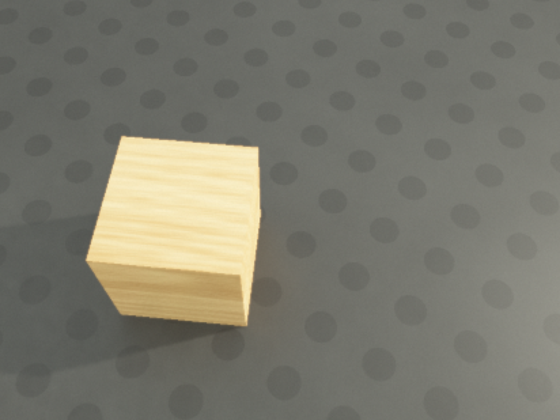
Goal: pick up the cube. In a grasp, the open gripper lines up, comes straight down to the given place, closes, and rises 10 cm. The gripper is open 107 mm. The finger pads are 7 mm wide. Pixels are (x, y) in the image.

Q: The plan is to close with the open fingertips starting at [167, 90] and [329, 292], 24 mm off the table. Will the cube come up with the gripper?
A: No.
